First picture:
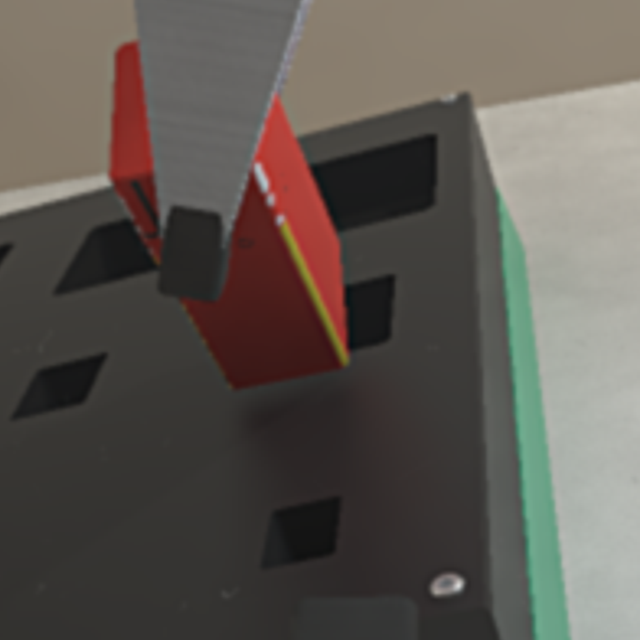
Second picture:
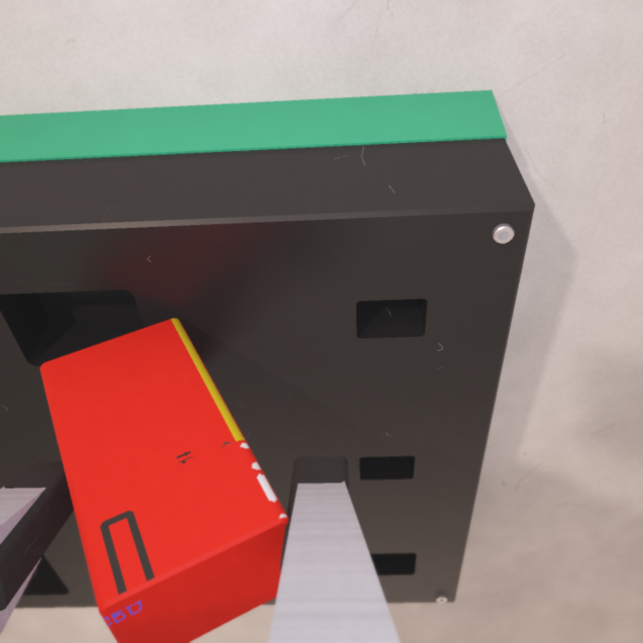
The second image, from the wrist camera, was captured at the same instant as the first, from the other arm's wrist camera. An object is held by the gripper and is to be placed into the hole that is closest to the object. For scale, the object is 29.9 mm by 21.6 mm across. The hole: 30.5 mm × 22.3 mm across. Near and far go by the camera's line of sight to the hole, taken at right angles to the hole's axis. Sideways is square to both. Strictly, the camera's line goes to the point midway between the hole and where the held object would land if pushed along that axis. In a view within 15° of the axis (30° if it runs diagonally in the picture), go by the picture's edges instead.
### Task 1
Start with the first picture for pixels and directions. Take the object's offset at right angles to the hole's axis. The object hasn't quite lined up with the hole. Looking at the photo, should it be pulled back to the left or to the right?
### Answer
It should be pulled back to the right.
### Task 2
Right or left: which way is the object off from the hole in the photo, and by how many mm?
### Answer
Left, 8.5 mm
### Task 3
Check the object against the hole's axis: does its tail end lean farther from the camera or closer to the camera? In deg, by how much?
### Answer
Closer, 27.8 deg
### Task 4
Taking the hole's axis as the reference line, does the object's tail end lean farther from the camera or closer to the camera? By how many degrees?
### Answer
Closer, 27.8 deg
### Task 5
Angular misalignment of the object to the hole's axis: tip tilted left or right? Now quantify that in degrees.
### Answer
Right, 4.0 deg
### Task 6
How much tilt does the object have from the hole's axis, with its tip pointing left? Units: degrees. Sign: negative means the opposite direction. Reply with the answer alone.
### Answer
-4.0
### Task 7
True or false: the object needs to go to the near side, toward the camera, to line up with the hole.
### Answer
False
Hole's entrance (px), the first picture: (336, 319)
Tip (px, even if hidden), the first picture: (285, 313)
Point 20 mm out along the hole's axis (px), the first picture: (305, 224)
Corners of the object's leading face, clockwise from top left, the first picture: (230, 263), (336, 240), (345, 367), (232, 390)
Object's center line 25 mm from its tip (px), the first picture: (243, 227)
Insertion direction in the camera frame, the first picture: [0.28, 0.88, 0.38]
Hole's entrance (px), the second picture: (77, 330)
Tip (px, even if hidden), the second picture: (123, 374)
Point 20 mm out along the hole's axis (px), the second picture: (48, 397)
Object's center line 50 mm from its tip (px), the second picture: (196, 559)
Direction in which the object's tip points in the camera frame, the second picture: [-0.46, -0.55, 0.70]
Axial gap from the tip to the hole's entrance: 8.2 mm
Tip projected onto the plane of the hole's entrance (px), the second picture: (132, 348)
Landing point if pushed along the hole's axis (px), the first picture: (299, 353)
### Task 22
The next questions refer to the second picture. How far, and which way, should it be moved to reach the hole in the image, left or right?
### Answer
12.5 mm left
